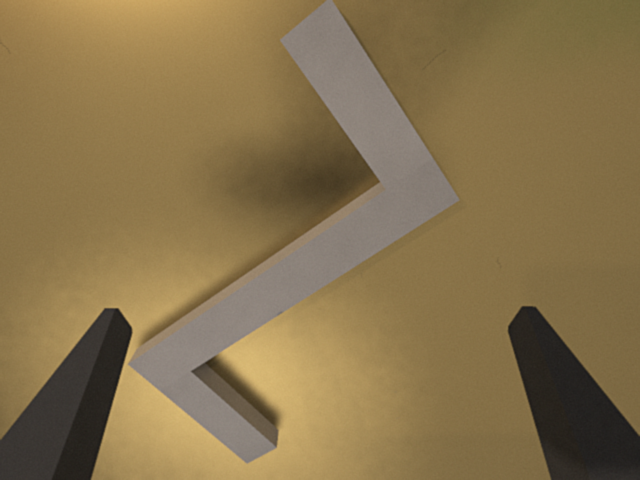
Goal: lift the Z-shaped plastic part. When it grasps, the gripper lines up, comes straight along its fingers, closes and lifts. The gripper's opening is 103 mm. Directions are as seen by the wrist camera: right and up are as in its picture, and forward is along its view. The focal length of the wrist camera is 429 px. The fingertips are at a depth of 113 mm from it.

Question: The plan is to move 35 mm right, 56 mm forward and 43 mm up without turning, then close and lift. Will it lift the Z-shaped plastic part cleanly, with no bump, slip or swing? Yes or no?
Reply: Yes

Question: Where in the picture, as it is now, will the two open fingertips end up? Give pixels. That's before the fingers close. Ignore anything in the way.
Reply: (278, 182) and (539, 181)

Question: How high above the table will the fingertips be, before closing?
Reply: 6 mm
